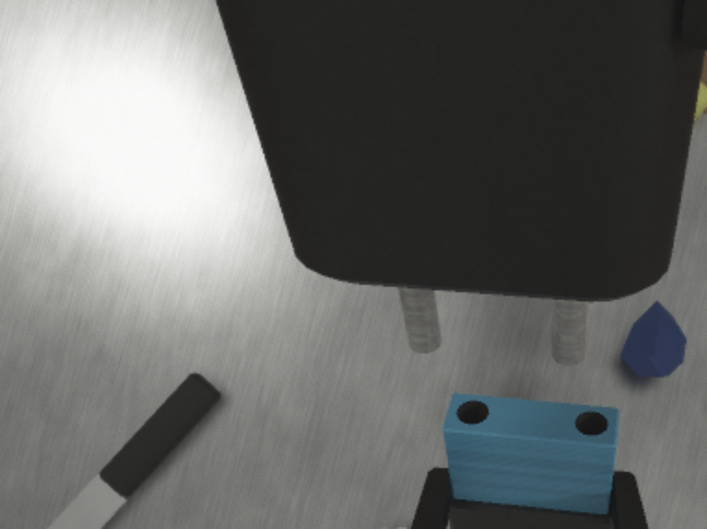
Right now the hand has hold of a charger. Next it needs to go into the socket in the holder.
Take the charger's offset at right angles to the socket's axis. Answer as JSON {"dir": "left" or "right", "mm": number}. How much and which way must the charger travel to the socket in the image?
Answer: {"dir": "right", "mm": 5}
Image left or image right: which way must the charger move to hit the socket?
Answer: Image right
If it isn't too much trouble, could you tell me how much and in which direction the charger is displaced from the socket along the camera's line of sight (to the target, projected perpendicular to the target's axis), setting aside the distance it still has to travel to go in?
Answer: 6 mm toward the camera
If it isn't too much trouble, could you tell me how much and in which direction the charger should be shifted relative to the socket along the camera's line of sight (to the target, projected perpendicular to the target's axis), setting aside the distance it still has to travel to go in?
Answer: 6 mm away from the camera
